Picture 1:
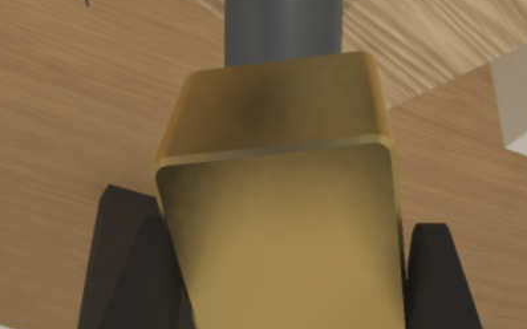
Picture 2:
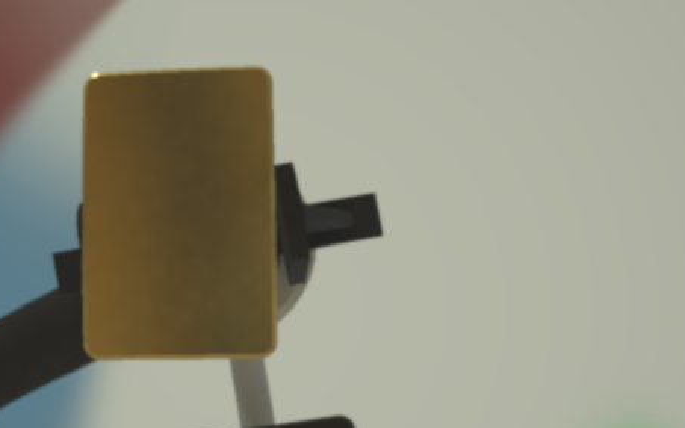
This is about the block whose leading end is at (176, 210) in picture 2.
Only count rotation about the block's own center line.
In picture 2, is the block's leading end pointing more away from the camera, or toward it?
toward
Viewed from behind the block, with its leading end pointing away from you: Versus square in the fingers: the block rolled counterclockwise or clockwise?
counterclockwise
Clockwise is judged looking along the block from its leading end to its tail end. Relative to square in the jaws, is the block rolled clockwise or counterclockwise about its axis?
clockwise
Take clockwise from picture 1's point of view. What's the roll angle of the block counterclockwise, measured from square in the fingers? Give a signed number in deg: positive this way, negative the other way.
9
